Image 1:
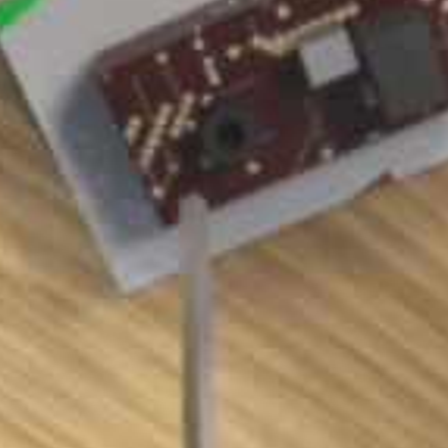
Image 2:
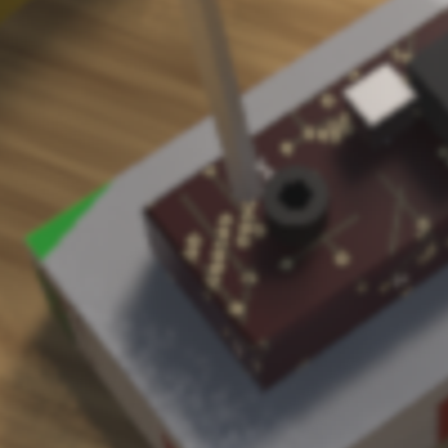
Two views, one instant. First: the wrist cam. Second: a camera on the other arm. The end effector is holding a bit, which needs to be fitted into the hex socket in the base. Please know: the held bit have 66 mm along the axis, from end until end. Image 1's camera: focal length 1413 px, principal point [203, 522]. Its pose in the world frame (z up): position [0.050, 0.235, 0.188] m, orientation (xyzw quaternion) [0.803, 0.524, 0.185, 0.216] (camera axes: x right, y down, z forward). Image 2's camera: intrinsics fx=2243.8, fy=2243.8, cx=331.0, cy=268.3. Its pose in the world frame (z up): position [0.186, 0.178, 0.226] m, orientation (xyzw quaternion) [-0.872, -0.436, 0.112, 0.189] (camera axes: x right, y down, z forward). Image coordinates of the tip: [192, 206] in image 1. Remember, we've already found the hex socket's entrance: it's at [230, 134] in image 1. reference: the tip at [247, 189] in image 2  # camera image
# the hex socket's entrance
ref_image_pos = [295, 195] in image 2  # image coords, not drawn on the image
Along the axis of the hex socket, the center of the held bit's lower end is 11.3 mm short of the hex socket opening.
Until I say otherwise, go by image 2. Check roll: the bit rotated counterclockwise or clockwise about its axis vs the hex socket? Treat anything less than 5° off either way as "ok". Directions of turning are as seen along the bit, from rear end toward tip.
clockwise
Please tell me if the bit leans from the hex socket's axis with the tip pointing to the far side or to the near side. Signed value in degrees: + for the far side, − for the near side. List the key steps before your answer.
Tip at [247, 189]
30 mm back along its center line: [209, 41]
If it were straight, that would be at [223, 14]
The difference has a component of 24.8 px to the near side
At about 10.85 px/mm, that's 24.8 / 10.85 = 2.3 mm
Its rear end leans asin(2.3 / 30) = 4° that way, so its tip points to the far side
=> 4
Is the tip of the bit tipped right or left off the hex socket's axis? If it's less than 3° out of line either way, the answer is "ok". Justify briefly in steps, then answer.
Tip at [247, 189]
30 mm back along its center line: [209, 41]
If it were straight, that would be at [223, 14]
The difference has a component of 16.6 px left
At about 12.7 px/mm, that's 16.6 / 12.7 = 1.3 mm
Its rear end leans asin(1.3 / 30) = 2° that way, so its tip points right
=> ok
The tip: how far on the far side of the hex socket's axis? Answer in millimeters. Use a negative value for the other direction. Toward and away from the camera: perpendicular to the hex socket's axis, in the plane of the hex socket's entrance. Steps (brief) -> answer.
Image 2: tip at [247, 189], hex socket at [295, 195]
Image 1: tip at [192, 206], hex socket at [230, 134]
Let g be the gap along the axis, d the offset away from image 2's camera, and s the offset to the right in image 2
s ≈ -4.3 mm
In image 2 it looks 1.0 mm out along the axis: 0.46 g + 0.89 d + 0.02 s = 1.0
In image 1 it looks 5.9 mm out along the axis: 0.31 g - 0.87 d + 0.38 s = 5.9
Solving: g = 11.3 mm, d = -4.6 mm
=> -4.6
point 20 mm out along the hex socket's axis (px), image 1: [247, 196]
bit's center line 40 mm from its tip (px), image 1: [198, 407]
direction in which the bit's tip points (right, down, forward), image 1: [-0.02, -0.60, 0.80]
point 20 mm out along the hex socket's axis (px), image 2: [285, 91]
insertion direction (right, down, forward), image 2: [0.03, 0.43, 0.90]
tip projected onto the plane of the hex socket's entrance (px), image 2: [255, 243]
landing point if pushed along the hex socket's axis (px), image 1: [186, 171]
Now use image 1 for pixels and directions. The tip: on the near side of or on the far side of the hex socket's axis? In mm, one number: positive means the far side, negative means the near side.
2.9
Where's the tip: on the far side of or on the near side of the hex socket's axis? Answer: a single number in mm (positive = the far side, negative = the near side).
2.9
